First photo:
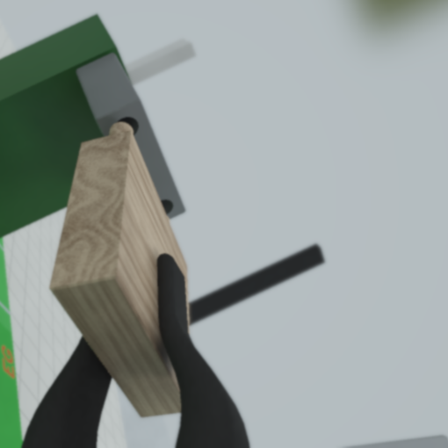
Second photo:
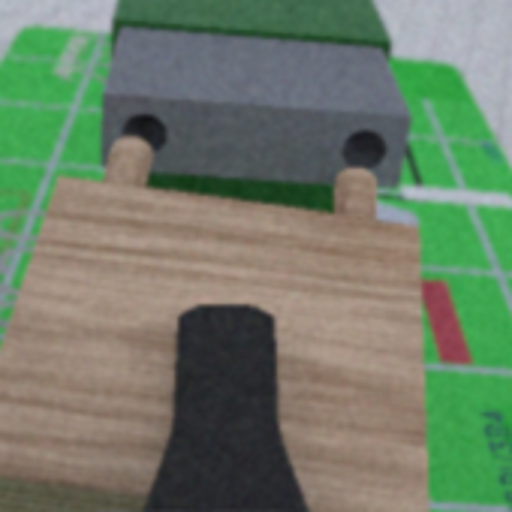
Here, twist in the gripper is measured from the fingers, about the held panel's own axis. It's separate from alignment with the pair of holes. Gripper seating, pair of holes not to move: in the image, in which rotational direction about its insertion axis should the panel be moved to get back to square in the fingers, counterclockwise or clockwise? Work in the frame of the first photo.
Counterclockwise
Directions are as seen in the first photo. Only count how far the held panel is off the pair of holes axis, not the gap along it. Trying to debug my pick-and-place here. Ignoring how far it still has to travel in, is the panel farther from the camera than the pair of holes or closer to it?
Closer
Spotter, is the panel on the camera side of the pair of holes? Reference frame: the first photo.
Yes
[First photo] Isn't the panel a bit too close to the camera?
Yes
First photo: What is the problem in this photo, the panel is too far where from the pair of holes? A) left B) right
A
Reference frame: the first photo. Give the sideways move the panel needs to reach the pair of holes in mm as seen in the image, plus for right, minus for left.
+2.2 mm
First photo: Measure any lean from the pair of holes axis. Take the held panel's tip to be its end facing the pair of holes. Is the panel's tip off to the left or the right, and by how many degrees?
The right, 17°
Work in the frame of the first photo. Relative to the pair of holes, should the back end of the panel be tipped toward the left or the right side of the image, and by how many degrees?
Toward the right side, 17 degrees
